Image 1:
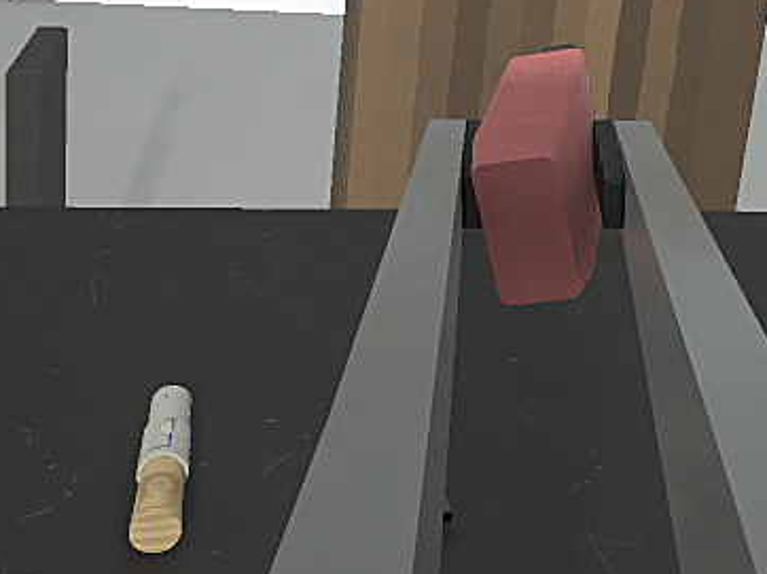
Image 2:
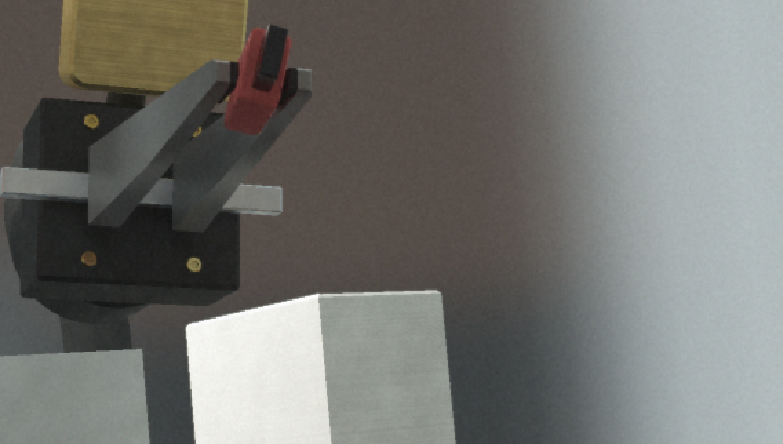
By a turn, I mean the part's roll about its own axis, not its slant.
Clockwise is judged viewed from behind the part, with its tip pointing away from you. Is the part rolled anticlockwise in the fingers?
Yes

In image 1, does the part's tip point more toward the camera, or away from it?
Away

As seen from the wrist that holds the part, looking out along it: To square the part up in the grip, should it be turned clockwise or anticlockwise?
Clockwise
